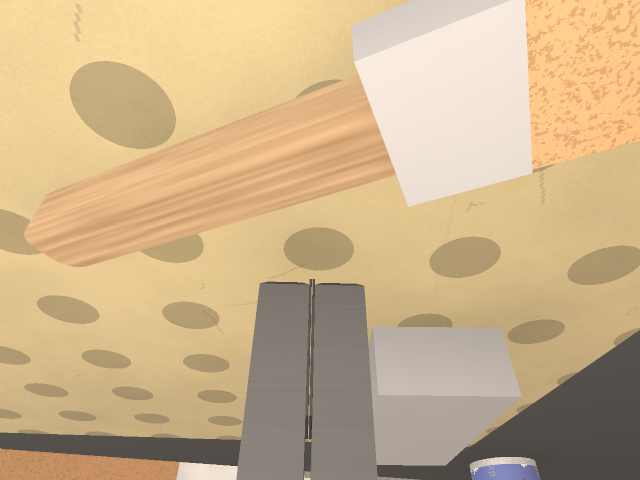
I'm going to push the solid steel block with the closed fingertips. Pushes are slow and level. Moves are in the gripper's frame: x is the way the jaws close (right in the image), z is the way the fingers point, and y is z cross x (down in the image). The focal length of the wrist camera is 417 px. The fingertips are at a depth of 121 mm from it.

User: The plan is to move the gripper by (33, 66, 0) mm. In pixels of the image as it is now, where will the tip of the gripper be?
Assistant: (389, 383)

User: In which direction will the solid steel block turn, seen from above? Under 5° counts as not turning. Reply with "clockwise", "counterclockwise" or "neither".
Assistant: neither

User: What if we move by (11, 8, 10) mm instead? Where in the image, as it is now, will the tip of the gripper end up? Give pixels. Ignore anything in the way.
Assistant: (345, 286)
